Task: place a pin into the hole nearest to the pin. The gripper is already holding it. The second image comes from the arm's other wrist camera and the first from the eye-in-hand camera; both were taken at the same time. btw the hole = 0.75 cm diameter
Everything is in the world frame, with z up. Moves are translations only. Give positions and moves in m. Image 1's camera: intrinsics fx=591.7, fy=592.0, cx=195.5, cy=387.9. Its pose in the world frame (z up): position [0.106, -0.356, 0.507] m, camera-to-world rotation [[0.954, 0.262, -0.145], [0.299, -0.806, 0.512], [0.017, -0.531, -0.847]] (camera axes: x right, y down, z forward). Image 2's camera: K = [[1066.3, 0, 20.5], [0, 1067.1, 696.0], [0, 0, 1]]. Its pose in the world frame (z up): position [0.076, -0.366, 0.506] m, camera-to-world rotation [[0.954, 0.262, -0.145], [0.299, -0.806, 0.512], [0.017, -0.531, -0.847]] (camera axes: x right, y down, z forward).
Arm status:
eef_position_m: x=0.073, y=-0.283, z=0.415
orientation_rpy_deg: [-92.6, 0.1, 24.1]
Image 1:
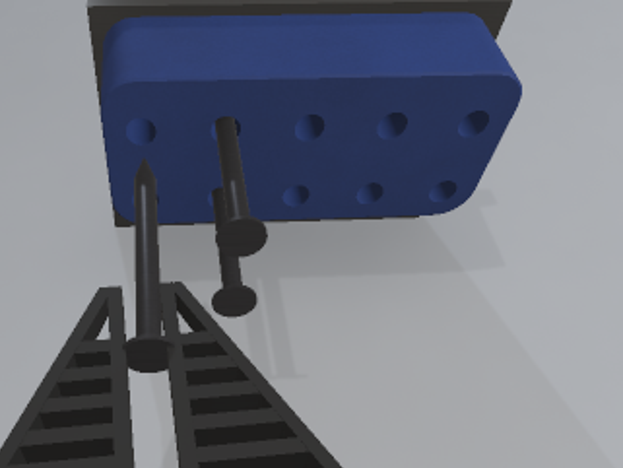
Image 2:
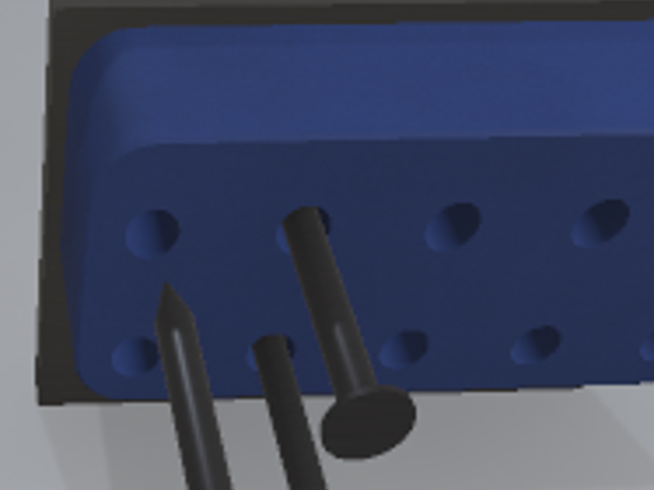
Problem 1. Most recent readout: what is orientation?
[-92.6, 0.1, 24.1]
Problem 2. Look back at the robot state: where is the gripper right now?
x=0.073, y=-0.283, z=0.415
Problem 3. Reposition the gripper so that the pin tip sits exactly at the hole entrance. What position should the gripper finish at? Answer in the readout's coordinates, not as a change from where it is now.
x=0.069, y=-0.274, z=0.416
